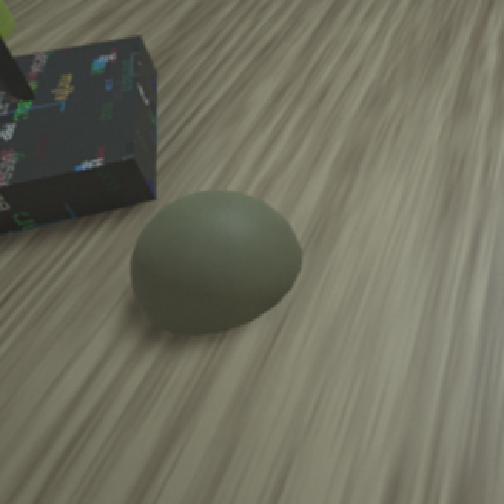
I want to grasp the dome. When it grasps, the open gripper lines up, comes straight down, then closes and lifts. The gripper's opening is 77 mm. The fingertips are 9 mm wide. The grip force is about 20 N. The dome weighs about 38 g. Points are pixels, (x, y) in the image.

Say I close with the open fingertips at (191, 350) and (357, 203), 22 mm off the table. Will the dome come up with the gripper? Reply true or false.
false
